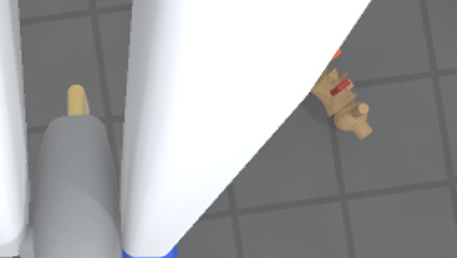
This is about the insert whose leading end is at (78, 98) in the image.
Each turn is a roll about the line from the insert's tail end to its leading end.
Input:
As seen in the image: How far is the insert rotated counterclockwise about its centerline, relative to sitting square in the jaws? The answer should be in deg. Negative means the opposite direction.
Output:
+11
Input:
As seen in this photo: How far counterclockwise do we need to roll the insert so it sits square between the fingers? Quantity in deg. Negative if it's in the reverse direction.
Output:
-11
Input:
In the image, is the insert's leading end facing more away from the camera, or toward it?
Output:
away
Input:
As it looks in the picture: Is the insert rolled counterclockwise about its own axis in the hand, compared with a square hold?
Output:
yes
